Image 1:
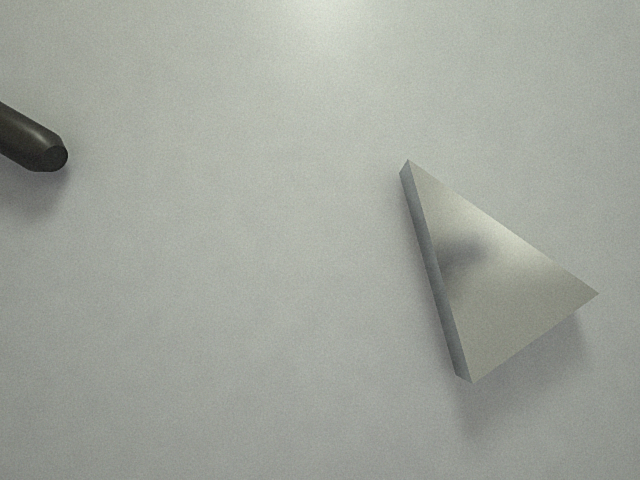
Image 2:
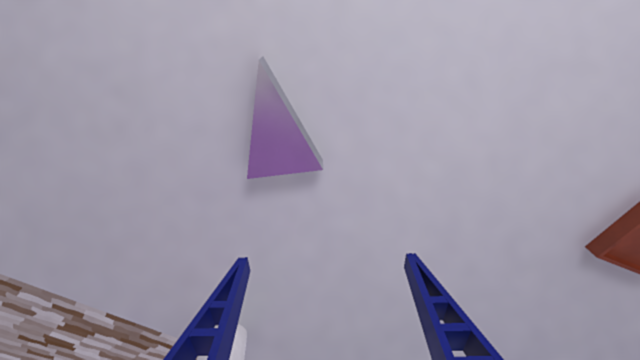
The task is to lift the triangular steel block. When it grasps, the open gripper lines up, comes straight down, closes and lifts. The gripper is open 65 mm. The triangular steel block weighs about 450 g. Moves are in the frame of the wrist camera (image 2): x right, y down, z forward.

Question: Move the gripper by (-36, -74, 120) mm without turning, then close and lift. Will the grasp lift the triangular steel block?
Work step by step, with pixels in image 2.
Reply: Open fingertips: (241, 133) and (319, 130)
Their height above the table: 8 mm
Way in: clear.
The fingers overlap it by 10 mm from their tips.
Width at the pads: 45 mm
Once gripped, the pads press on it about 20° from head-on.
Weight: about 450 g
Center of mass: (278, 137), 4 mm horizontally from the middle of where it's gripped
The pads can hold that.
Answer: Yes
